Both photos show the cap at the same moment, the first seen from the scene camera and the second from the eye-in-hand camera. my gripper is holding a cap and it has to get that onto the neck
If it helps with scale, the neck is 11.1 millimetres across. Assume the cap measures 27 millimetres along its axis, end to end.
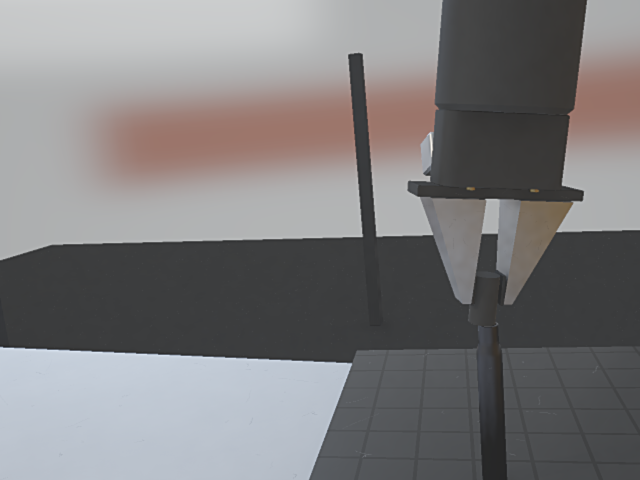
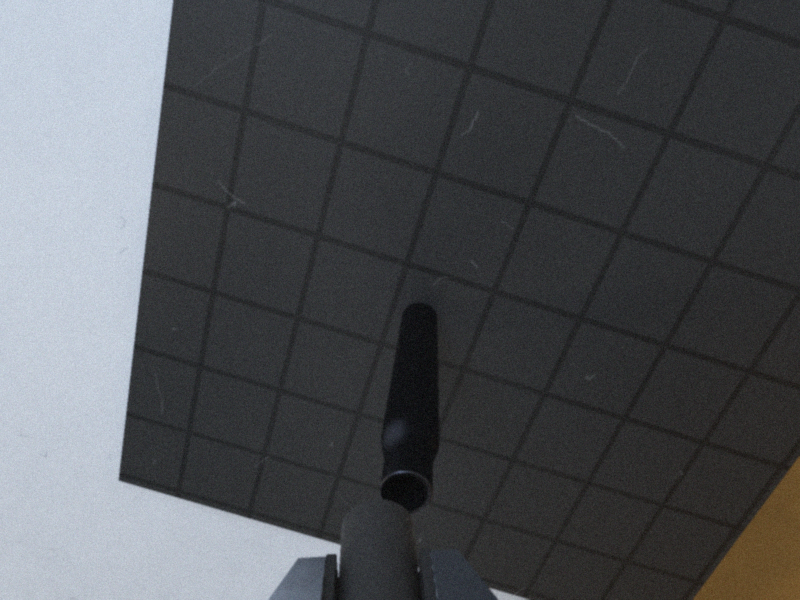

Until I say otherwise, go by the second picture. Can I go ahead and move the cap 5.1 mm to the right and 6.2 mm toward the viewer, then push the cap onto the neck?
Not yet. Tilt the cap's rear end 8 degrees to the left, pivoting on its leading end. Then make that move, and slide it straight on.
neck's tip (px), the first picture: [488, 323]
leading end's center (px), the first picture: [481, 322]
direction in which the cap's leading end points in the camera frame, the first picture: [-0.04, 0.98, 0.20]
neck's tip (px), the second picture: [406, 493]
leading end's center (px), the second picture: [377, 526]
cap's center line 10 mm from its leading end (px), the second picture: [378, 569]
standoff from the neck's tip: 3.4 mm
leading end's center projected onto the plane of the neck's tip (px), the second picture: [379, 513]
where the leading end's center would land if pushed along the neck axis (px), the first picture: [481, 328]
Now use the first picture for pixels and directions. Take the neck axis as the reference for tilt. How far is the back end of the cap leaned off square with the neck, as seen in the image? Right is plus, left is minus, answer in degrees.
8°
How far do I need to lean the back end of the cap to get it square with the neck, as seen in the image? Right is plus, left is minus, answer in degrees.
-8°
